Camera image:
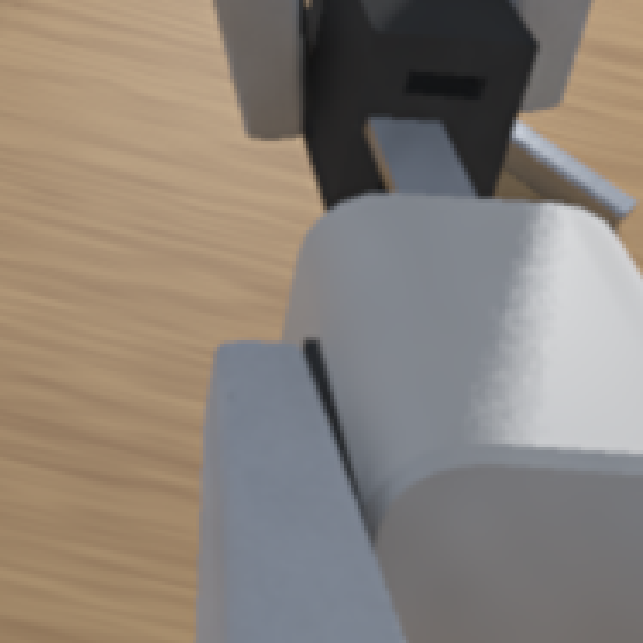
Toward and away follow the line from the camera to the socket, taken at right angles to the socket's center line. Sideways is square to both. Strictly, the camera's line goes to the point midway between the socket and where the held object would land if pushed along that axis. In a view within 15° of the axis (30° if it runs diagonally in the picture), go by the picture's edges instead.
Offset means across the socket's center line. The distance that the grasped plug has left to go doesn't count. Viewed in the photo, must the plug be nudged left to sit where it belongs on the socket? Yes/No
No
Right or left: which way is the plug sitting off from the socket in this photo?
left
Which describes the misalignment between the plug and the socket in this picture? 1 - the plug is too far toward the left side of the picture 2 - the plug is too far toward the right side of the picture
1
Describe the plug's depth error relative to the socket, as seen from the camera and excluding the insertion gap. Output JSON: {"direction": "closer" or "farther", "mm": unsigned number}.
{"direction": "closer", "mm": 3.1}
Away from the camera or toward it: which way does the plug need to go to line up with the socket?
away
